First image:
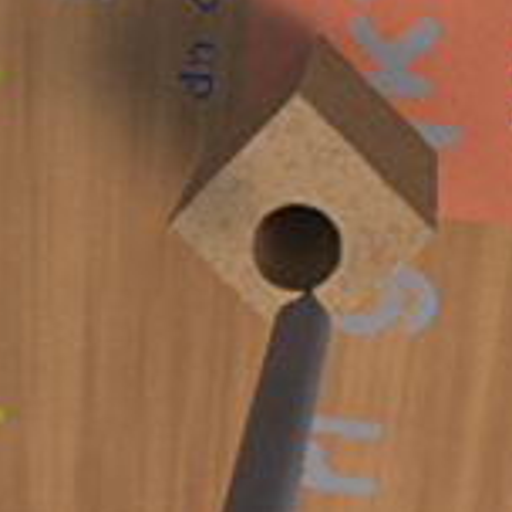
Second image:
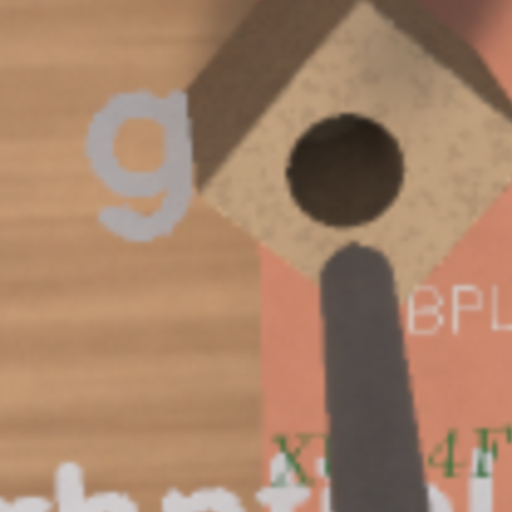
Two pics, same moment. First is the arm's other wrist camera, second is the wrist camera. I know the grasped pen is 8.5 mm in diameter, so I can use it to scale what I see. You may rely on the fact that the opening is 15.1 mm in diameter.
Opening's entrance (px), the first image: [296, 248]
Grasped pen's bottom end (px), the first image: [310, 290]
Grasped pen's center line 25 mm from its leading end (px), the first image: [293, 362]
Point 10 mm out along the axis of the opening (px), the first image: [291, 267]
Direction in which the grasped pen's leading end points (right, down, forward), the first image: [0.23, -0.53, 0.82]
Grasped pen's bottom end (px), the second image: [353, 245]
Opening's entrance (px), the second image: [345, 171]
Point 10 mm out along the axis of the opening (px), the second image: [354, 195]
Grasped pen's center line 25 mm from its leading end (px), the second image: [361, 319]
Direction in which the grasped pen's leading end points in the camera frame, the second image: [-0.01, -0.38, 0.93]
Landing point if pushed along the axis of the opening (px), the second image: [338, 200]
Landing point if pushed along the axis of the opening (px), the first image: [319, 255]
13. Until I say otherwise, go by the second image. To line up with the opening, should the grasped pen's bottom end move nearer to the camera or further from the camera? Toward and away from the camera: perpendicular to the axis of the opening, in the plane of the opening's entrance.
Nearer
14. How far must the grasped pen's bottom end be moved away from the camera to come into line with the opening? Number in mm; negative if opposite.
-3.3
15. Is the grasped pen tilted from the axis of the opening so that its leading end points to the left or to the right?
Right
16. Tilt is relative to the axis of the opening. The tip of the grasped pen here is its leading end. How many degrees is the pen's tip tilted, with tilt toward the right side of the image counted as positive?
4°
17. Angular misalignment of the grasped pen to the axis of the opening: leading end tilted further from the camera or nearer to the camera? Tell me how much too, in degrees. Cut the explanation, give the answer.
Further, 2°
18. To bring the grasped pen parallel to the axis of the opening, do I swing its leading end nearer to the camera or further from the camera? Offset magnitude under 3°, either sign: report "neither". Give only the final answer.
neither
